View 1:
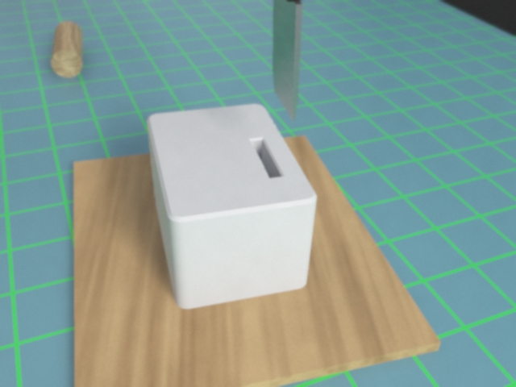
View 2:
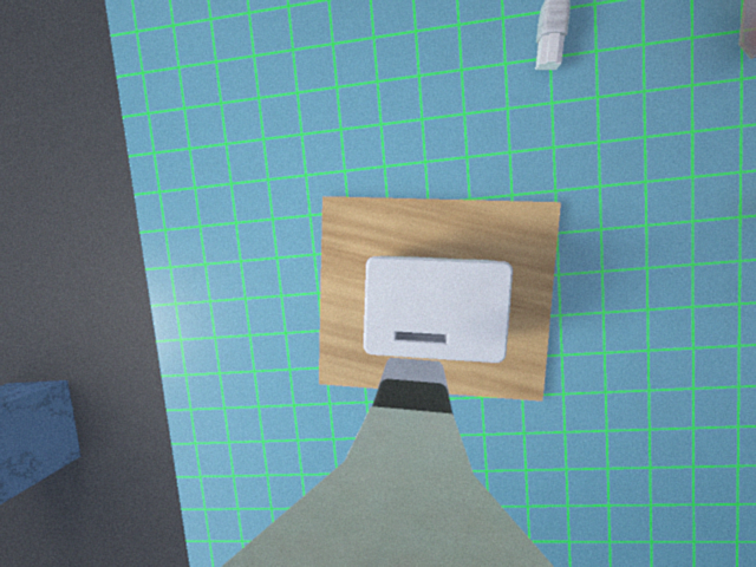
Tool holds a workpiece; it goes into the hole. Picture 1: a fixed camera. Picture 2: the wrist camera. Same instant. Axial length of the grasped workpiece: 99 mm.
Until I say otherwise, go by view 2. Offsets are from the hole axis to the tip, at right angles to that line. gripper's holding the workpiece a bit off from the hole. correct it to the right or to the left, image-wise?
to the right
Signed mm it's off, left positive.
2.9 mm
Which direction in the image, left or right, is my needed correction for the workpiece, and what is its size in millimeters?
Right, 2.9 mm
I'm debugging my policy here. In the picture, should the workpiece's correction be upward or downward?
Upward
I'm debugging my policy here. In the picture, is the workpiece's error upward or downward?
Downward
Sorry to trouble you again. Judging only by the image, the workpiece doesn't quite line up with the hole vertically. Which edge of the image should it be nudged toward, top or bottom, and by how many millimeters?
Top, 4.9 mm
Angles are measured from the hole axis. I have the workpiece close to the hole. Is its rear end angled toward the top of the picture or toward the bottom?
Top
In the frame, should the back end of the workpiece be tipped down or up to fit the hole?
down
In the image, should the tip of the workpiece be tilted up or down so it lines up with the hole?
up
